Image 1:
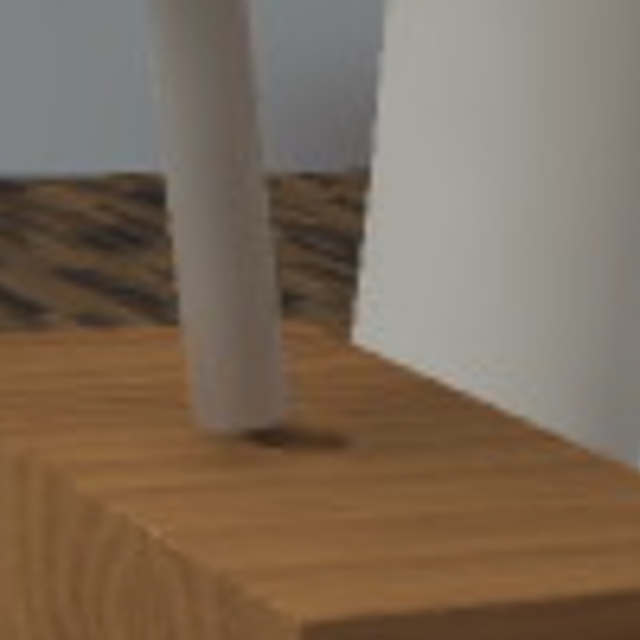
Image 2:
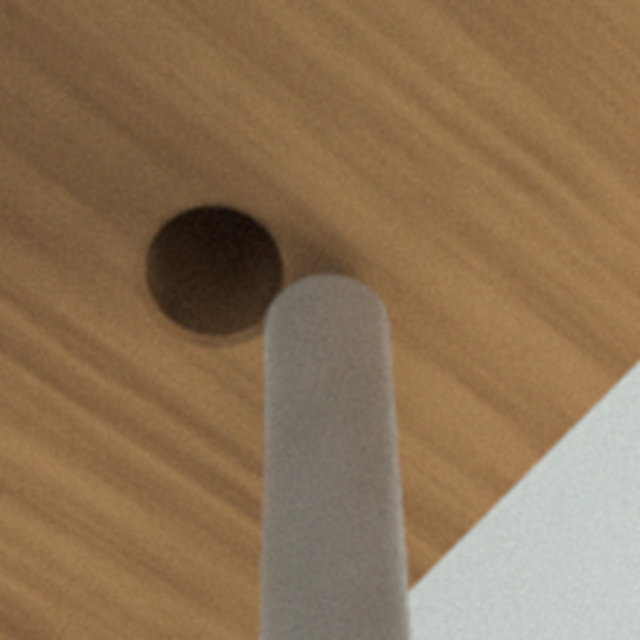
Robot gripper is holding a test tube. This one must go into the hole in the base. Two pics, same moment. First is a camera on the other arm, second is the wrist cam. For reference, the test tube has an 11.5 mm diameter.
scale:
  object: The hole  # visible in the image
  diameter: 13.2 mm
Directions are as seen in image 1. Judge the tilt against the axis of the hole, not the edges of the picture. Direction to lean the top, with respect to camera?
Toward the camera.
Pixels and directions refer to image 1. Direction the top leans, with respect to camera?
Away from the camera.
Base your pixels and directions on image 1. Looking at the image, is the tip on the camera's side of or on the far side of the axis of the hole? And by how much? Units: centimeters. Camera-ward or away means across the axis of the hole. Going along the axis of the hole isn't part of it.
camera's side, 0.93 cm
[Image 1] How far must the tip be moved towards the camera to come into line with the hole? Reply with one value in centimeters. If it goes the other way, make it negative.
-0.93
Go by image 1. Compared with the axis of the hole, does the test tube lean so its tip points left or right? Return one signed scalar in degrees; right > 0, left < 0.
+14
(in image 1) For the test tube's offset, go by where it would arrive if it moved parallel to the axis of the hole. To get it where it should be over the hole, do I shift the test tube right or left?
right
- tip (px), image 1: (241, 424)
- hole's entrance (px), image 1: (290, 434)
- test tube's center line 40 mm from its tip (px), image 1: (204, 77)
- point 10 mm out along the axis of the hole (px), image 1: (302, 353)
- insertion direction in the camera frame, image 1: [-0.08, 0.90, 0.42]
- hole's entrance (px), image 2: (213, 275)
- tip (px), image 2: (327, 319)
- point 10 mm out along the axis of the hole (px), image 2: (208, 318)
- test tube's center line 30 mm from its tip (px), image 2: (333, 552)
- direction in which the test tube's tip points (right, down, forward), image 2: [0.00, -0.71, 0.70]
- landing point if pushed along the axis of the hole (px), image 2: (326, 307)
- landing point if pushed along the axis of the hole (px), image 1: (238, 448)
